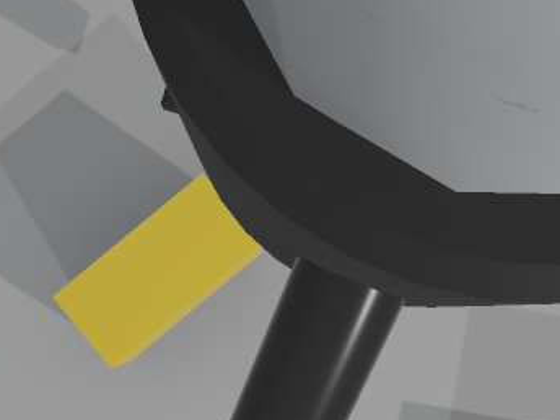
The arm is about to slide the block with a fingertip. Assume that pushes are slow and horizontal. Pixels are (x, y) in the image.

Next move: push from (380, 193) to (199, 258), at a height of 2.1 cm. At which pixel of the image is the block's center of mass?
(164, 273)

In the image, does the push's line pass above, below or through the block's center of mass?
Through it

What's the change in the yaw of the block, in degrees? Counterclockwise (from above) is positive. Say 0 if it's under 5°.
0
